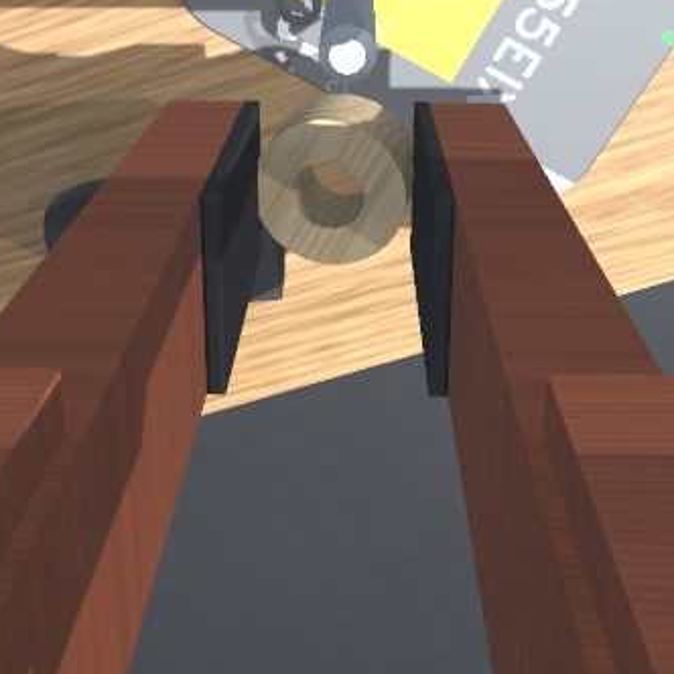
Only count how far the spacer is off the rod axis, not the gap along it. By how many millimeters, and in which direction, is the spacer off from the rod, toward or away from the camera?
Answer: 14 mm away from the camera

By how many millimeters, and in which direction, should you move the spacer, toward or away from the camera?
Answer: 14 mm toward the camera

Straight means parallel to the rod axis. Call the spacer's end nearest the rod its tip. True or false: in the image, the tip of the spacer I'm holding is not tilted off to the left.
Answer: True
